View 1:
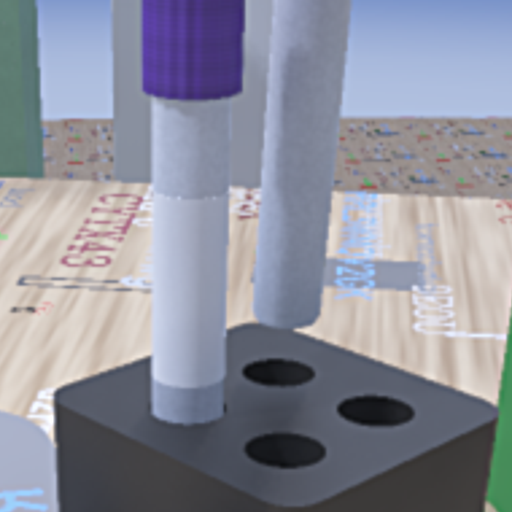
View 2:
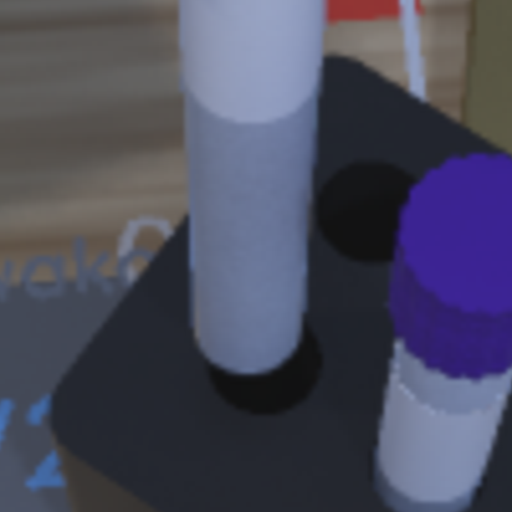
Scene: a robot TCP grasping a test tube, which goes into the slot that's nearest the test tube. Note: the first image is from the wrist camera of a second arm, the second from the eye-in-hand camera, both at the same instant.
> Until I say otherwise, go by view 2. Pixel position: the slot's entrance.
(264, 360)

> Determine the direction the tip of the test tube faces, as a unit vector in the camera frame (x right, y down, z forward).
[-0.05, 0.35, 0.94]

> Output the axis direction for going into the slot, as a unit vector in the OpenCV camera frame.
[-0.05, 0.32, 0.95]

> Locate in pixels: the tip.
(247, 326)

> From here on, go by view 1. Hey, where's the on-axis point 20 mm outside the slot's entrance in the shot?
(285, 242)

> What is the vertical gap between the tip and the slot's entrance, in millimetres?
8.2

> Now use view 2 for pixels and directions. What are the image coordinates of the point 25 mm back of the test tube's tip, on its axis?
(249, 214)

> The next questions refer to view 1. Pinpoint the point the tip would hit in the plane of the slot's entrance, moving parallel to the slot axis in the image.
(283, 368)

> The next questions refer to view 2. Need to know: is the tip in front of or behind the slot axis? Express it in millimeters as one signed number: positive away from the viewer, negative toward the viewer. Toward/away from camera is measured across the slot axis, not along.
+0.4

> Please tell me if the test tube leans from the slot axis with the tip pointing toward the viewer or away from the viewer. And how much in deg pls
2° toward

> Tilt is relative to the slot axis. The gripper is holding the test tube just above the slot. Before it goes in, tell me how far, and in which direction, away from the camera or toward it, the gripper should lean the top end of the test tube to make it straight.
2 degrees, toward the camera

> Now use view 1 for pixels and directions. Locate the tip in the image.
(285, 317)

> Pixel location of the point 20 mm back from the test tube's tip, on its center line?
(297, 182)

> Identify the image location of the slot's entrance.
(278, 372)

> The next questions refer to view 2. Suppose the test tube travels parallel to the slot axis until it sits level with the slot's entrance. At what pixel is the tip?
(247, 355)

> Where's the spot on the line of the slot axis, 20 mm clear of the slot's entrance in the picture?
(265, 285)

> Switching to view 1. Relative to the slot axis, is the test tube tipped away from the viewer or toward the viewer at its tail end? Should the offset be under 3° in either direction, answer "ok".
ok
